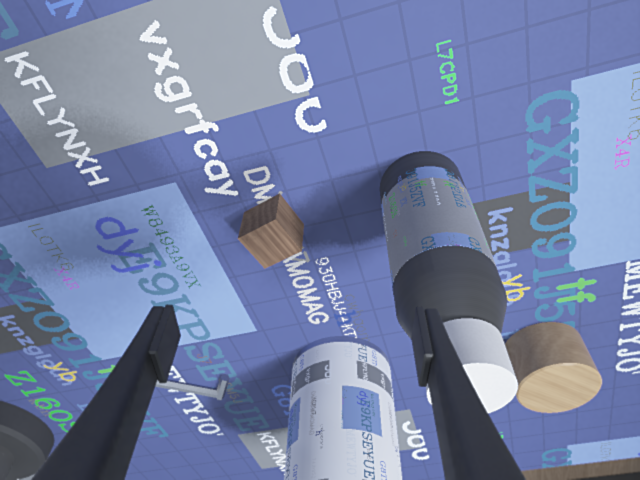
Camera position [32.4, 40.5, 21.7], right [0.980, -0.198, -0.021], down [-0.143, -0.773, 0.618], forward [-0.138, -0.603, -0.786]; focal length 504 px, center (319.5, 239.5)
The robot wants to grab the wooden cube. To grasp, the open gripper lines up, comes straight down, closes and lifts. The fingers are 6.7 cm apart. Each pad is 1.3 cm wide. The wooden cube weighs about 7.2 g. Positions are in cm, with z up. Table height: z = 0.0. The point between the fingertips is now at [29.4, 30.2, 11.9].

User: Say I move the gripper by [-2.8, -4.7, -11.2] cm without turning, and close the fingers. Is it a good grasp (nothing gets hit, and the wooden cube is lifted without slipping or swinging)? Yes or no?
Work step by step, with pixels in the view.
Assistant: Open fingertips: [211, 228] and [339, 229]
Their height above the table: 0.7 cm
Way in: clear.
The fingers overlap it by 1.6 cm from their tips.
Width at the pads: 3.0 cm
Once gripped, the pads press on it head-on.
Weight: about 7.2 g
Center of mass: [272, 231], 0.2 cm horizontally from the middle of where it's gripped
The pads can hold that.
Answer: Yes
